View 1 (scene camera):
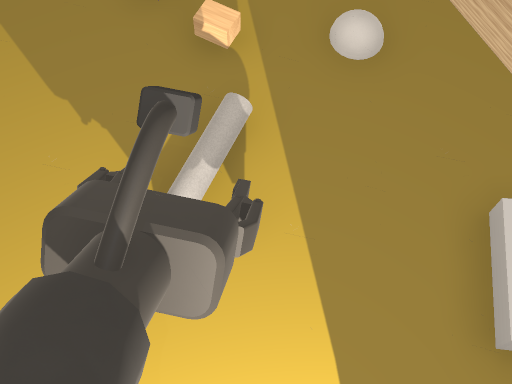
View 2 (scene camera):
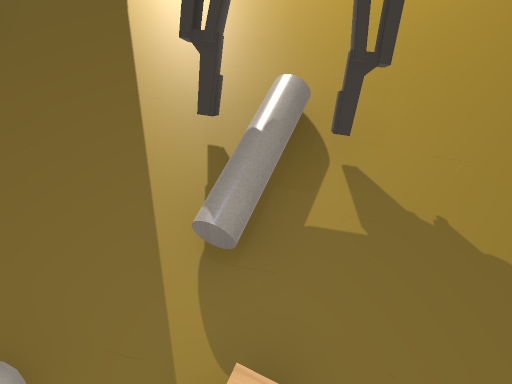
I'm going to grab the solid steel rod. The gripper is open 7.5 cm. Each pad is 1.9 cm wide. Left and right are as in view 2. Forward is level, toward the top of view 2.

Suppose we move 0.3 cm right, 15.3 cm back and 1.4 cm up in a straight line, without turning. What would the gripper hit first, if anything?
The solid steel rod
